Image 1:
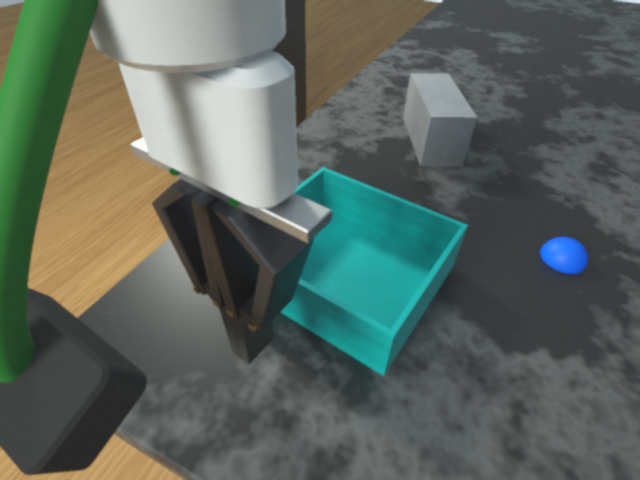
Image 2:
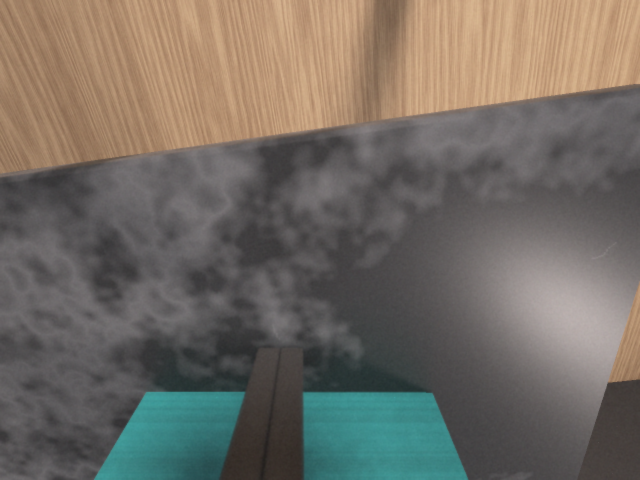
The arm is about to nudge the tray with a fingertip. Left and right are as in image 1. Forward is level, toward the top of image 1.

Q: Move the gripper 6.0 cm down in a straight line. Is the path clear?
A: No.
